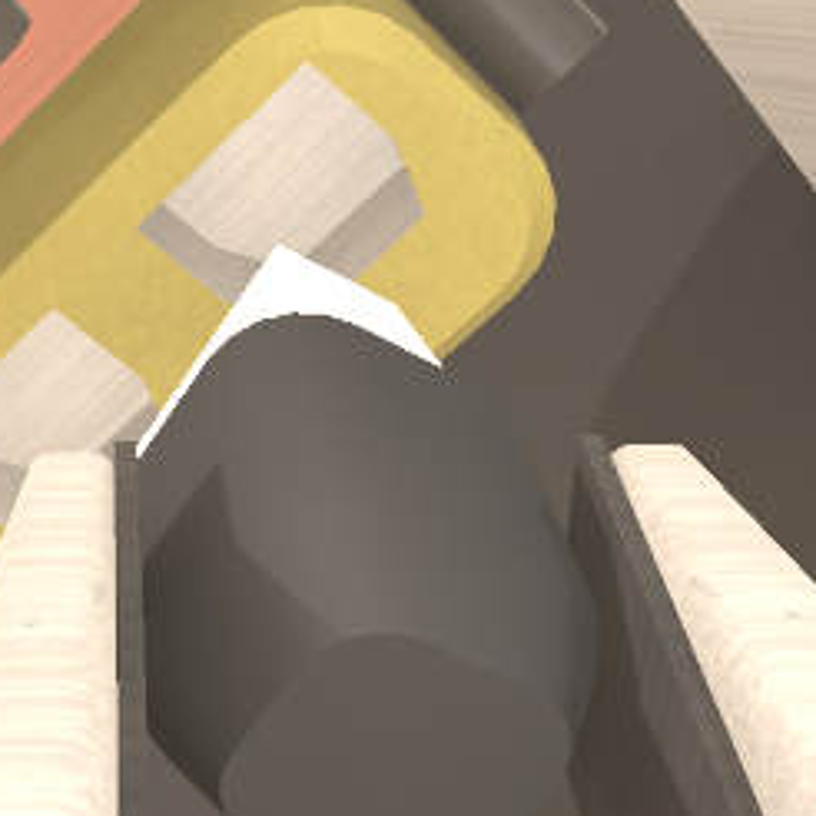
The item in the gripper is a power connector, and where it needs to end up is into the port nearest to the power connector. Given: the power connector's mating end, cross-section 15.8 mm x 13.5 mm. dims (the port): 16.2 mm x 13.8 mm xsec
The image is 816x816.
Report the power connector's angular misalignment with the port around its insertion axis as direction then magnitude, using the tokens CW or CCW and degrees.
CCW 13

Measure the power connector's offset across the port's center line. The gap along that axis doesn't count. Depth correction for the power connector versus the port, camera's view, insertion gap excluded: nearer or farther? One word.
nearer

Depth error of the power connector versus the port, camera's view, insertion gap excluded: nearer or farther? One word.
farther

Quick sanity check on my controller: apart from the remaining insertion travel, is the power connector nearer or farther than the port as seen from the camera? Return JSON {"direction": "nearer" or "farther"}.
{"direction": "farther"}

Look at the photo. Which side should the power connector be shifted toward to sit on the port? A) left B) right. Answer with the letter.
B

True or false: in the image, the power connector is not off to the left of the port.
False
